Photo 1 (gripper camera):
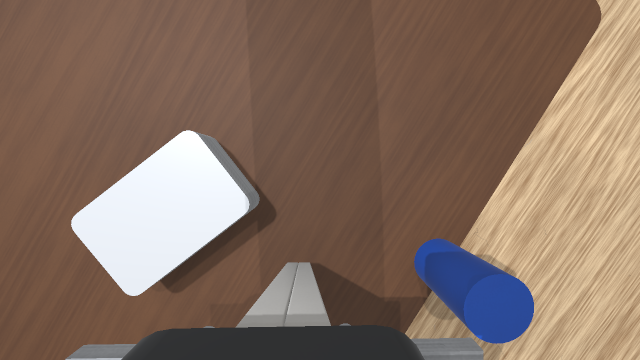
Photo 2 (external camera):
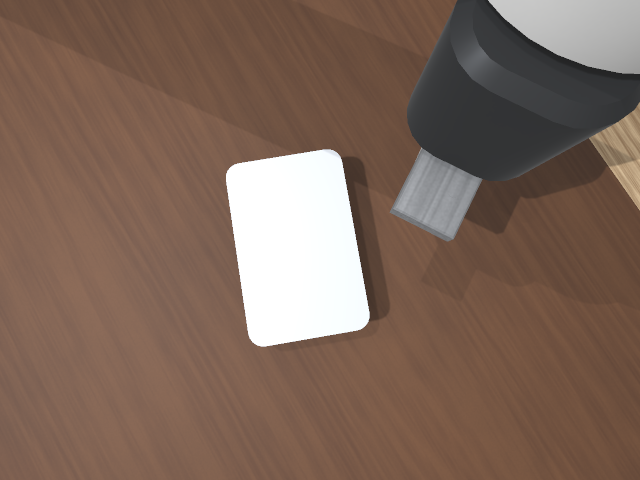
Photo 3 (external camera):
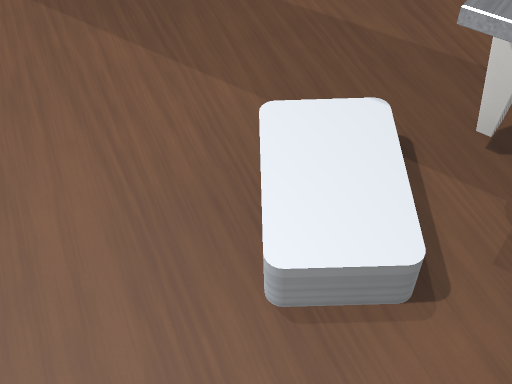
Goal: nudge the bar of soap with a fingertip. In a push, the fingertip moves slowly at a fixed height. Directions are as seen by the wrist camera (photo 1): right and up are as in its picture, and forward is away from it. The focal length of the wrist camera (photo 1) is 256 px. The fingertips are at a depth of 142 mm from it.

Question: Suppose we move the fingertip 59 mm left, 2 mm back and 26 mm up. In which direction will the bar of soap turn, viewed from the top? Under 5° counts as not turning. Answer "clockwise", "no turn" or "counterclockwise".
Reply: no turn

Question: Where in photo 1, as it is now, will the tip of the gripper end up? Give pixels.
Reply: (190, 220)

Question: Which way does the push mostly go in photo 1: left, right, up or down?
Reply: left

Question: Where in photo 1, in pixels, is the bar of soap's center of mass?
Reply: (173, 210)
